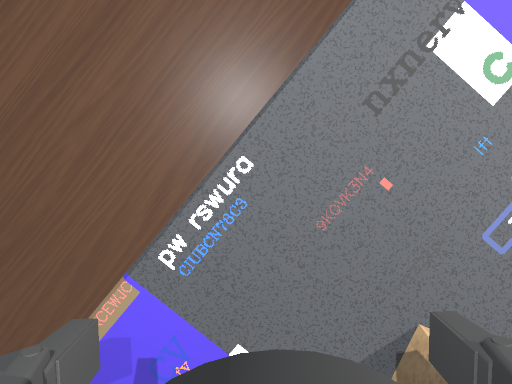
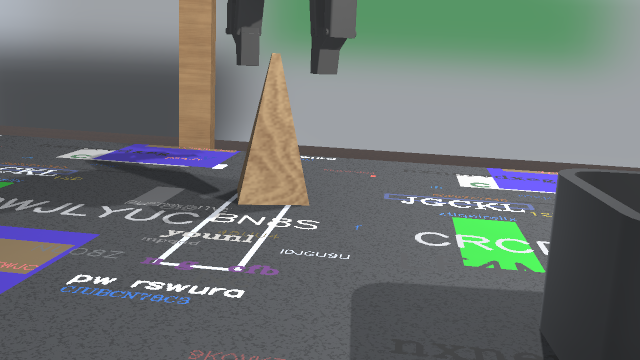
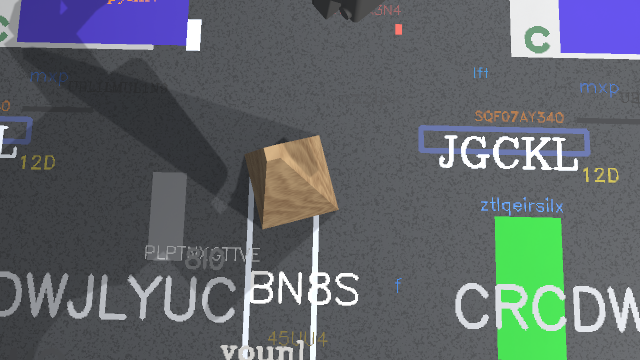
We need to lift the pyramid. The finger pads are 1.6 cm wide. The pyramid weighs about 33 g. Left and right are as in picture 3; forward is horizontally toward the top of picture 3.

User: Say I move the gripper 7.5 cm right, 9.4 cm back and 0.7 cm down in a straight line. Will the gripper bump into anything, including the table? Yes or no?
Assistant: No
